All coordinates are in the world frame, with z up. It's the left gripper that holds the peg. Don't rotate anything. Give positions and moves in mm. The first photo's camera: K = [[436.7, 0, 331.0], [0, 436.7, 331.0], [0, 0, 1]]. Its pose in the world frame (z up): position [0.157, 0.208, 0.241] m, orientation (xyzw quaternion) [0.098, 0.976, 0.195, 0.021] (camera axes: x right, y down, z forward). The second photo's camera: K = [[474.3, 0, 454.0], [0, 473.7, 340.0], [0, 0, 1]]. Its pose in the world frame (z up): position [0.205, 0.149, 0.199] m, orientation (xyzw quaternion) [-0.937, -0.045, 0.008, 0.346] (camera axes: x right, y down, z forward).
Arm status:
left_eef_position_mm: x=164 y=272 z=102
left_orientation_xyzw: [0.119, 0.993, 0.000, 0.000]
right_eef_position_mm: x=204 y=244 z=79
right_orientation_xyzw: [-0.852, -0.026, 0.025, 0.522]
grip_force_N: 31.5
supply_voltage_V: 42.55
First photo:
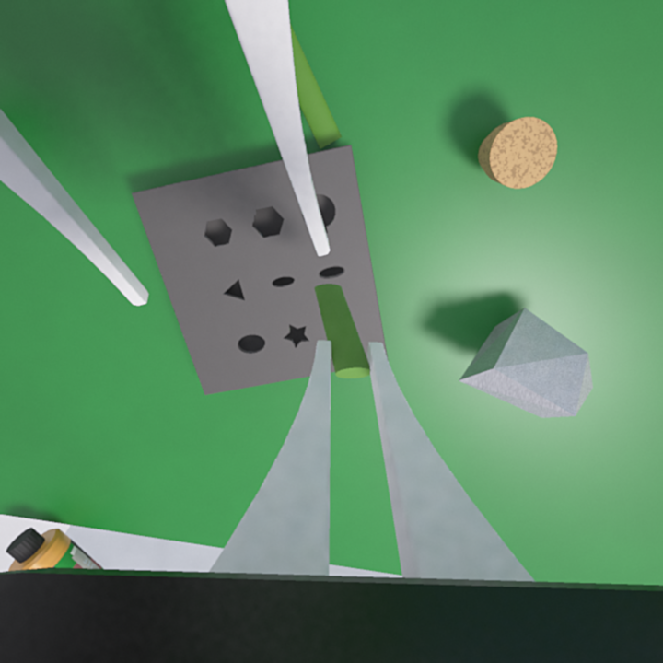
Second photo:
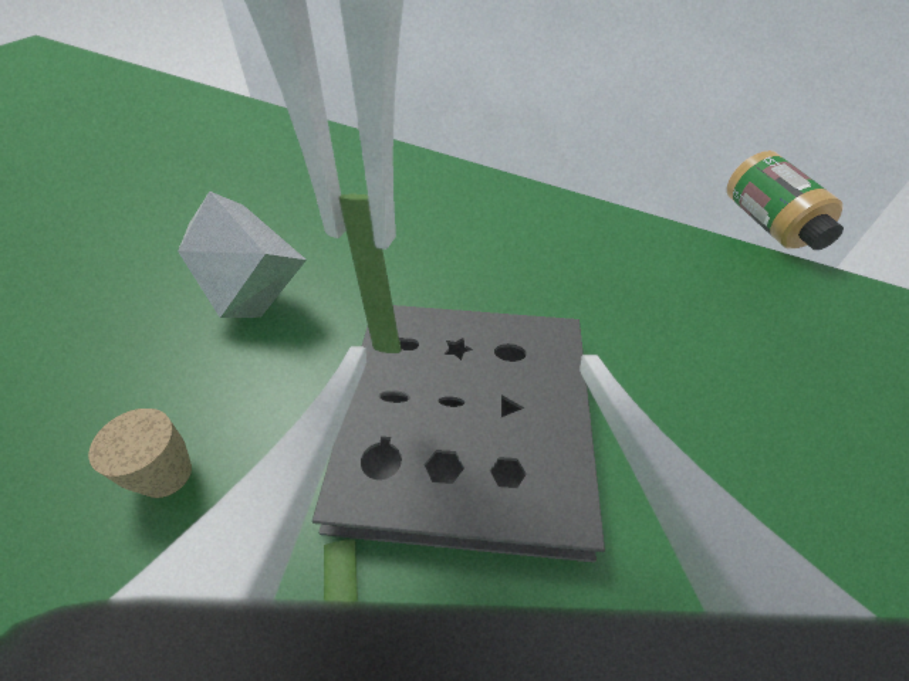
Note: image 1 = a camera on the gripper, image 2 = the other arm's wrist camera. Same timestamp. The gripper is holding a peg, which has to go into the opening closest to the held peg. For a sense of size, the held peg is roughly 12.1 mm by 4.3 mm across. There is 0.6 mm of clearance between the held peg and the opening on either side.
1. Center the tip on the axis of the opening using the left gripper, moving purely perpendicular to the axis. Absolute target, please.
x=163 y=275 z=102
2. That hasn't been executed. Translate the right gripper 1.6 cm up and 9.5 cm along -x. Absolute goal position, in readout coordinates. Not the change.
x=109 y=244 z=95
